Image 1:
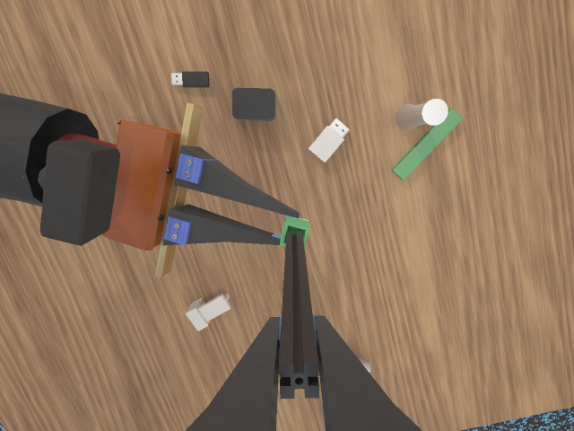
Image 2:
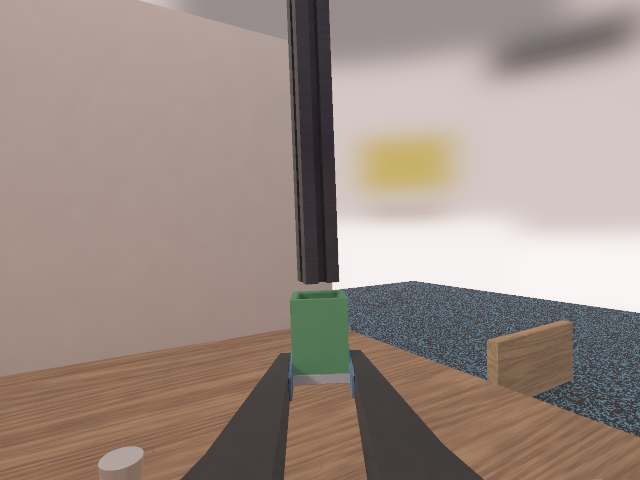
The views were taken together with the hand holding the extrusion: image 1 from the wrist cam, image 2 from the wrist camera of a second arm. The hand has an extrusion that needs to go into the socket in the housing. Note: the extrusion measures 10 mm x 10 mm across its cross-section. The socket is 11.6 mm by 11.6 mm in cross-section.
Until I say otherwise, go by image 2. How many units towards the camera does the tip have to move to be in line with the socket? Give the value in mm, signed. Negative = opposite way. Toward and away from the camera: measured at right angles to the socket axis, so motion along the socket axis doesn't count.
0
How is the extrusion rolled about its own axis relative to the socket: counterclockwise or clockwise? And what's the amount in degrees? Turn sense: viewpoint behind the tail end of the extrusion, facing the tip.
Counterclockwise, 17°
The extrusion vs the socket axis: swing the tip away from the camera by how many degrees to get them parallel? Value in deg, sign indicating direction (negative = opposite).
0
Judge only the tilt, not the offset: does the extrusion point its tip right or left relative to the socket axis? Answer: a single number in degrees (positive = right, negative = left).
0
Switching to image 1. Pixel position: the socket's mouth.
[294, 236]
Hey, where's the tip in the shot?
[294, 238]
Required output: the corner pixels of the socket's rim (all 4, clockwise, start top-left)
[288, 226], [305, 230], [301, 247], [283, 243]
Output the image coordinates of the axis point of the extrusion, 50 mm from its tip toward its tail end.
[295, 266]
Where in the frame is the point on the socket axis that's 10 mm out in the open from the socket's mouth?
[294, 241]
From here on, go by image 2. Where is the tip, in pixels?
[317, 281]
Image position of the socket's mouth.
[318, 294]
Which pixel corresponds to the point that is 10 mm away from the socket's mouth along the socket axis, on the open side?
[316, 261]
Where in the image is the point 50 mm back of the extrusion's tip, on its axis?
[311, 112]
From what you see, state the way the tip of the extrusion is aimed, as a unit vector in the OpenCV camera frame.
[0.04, 1.00, 0.02]
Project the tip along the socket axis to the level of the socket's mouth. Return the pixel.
[318, 294]
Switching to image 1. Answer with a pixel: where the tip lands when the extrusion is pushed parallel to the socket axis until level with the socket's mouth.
[294, 236]
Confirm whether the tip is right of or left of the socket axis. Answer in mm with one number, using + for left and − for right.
0
